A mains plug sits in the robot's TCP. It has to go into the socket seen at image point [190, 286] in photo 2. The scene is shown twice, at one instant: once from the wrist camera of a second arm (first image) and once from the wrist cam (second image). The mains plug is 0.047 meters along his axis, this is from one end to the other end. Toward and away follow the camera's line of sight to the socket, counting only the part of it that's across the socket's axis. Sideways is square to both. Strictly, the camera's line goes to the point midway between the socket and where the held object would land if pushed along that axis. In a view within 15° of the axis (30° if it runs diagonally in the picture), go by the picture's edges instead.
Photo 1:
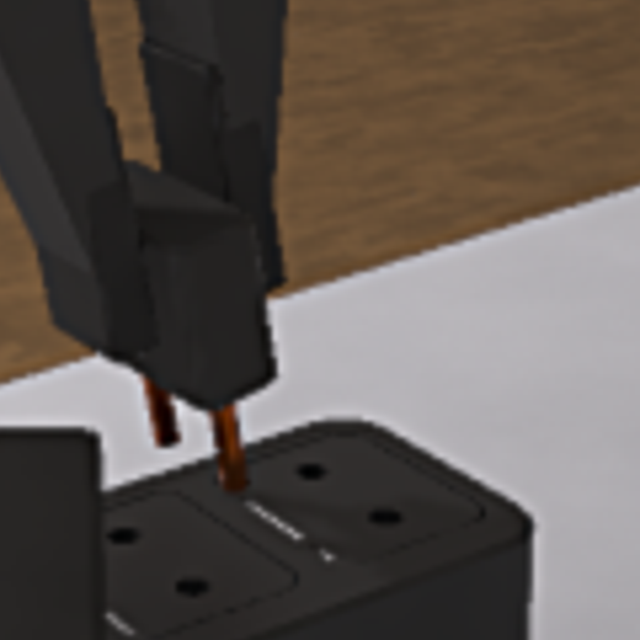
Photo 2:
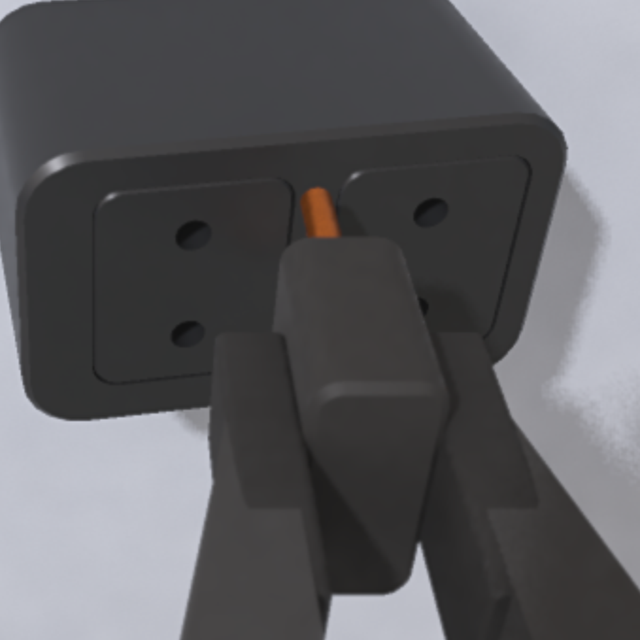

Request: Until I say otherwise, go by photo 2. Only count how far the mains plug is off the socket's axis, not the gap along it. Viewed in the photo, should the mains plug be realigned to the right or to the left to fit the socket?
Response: Left
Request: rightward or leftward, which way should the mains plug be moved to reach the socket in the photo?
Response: leftward
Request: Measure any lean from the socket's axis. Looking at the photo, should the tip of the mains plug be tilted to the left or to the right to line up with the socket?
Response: To the left.
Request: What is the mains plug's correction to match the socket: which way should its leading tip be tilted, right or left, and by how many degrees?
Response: Left, 8 degrees
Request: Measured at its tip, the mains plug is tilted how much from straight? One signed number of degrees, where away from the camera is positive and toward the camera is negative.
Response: +4°
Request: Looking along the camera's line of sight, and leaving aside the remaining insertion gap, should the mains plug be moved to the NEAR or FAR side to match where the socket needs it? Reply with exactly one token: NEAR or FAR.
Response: FAR
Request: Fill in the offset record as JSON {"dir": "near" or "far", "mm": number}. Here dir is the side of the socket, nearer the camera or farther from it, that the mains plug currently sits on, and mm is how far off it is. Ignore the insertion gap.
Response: {"dir": "near", "mm": 3.7}
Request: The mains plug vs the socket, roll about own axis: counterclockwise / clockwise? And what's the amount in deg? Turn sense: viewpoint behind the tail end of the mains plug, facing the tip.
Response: 0°
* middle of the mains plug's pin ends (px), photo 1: (201, 464)
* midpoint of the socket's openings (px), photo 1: (157, 560)
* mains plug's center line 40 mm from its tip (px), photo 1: (159, 240)
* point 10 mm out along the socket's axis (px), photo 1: (155, 502)
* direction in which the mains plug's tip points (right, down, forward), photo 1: [0.19, 0.88, 0.44]
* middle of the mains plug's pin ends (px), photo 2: (308, 254)
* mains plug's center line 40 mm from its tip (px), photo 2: (354, 458)
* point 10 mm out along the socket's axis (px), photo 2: (205, 329)
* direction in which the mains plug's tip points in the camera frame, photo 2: [0.00, -0.59, 0.81]
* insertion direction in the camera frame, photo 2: [-0.16, -0.59, 0.79]
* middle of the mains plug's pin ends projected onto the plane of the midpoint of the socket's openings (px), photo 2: (293, 223)
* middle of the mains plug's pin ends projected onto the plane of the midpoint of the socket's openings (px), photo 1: (202, 507)
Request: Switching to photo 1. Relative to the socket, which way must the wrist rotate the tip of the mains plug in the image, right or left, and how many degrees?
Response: Left, 8 degrees
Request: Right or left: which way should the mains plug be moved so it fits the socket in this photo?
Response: left
